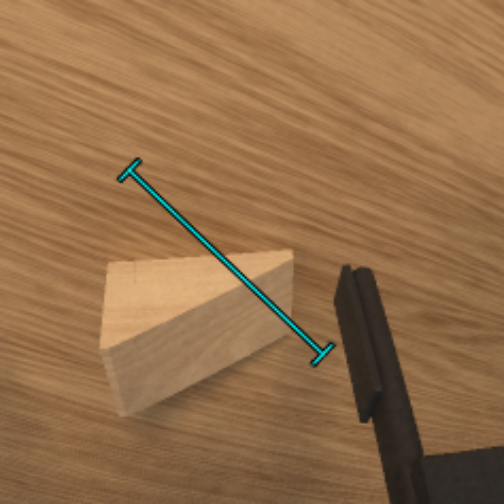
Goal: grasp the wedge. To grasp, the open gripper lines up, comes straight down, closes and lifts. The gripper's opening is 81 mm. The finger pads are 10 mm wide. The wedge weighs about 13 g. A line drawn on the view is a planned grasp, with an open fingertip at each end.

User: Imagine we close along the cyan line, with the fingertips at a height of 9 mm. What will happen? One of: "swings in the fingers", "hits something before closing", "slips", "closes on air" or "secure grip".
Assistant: slips
